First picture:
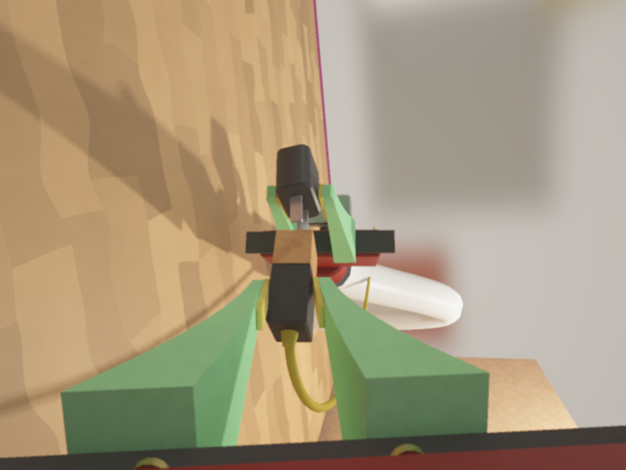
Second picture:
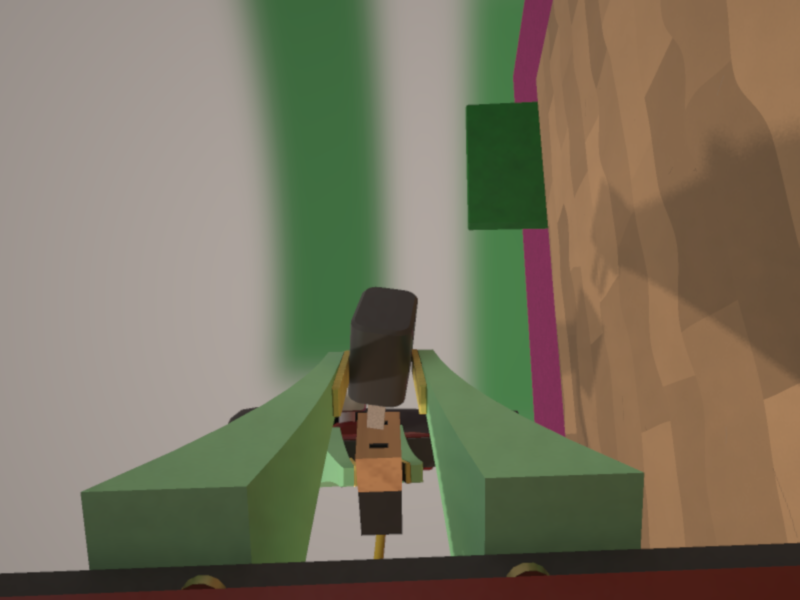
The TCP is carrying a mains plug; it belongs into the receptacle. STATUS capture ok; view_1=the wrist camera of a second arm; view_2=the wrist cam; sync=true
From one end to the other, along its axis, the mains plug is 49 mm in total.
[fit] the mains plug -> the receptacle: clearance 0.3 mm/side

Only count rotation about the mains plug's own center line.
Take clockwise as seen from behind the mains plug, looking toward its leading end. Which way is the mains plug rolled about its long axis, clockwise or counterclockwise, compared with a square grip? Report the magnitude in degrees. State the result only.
clockwise, 9°
